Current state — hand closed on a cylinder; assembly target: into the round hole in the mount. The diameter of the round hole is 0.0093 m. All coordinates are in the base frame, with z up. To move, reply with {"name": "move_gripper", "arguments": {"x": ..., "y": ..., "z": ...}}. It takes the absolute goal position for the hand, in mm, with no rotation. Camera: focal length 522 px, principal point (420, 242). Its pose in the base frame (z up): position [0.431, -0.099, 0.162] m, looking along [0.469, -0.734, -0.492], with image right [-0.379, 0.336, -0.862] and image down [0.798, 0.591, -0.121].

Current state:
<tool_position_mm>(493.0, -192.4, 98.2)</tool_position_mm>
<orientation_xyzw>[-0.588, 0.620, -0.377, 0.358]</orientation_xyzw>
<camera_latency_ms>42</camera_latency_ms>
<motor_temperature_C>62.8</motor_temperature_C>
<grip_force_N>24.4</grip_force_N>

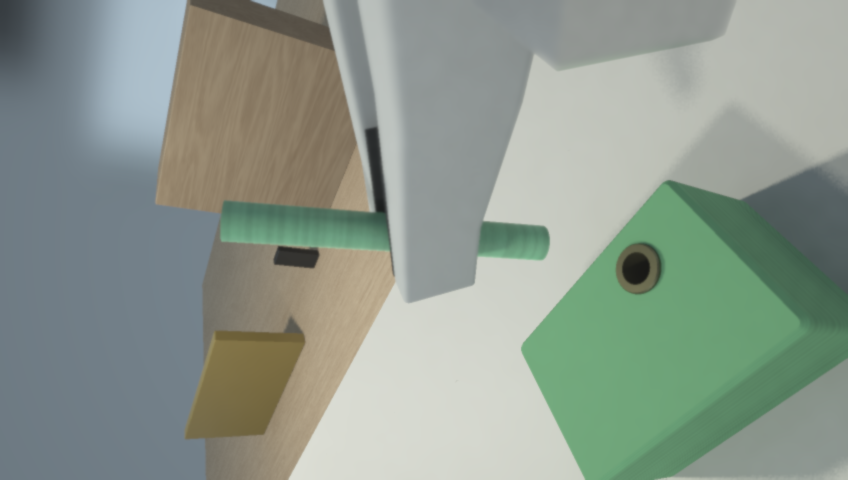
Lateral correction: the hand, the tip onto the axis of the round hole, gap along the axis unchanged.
{"name": "move_gripper", "arguments": {"x": 493.4, "y": -187.5, "z": 98.2}}
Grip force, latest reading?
24.4 N
